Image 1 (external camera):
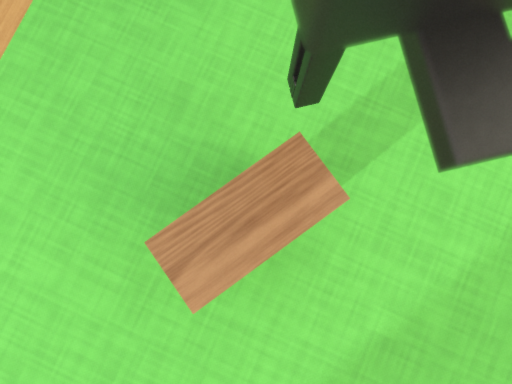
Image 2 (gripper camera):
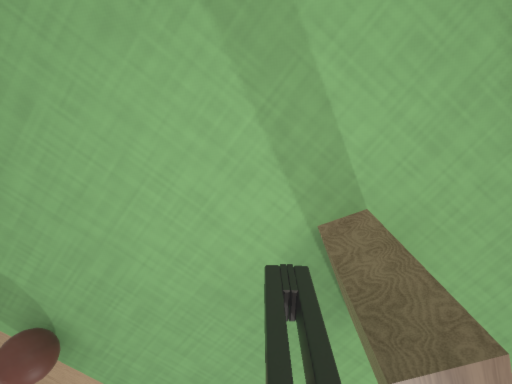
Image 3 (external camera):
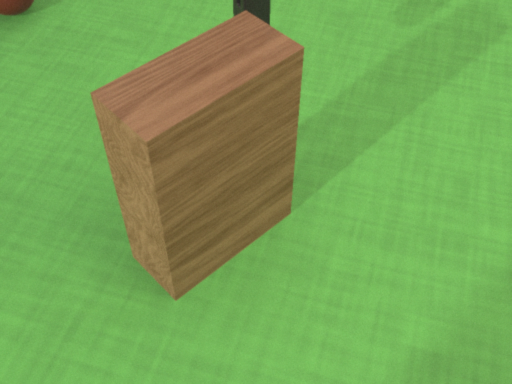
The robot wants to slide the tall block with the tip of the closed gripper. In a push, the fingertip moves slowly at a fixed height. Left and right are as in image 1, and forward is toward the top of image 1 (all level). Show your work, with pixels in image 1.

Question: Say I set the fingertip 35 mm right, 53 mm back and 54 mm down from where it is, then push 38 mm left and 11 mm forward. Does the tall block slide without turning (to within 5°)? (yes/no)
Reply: Center of mass: [250, 222]
Path: [349, 210] to [287, 192]
Looking along the push, its line passes 25 mm right of the center of mass.
Pushing on the right turns it counterclockwise.
Answer: no
